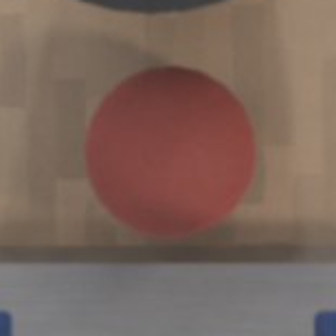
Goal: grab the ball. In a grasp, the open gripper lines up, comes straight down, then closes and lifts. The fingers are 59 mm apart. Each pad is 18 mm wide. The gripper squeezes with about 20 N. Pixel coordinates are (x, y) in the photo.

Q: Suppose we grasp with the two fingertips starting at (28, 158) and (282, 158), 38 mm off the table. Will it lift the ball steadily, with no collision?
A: No
